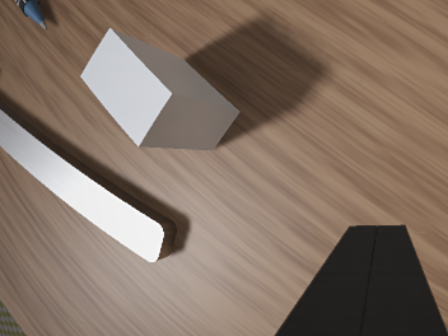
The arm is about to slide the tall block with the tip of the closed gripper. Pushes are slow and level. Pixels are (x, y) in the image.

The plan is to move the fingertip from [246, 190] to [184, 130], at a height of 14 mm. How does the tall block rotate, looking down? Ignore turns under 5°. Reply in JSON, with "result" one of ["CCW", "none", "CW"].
{"result": "CW"}
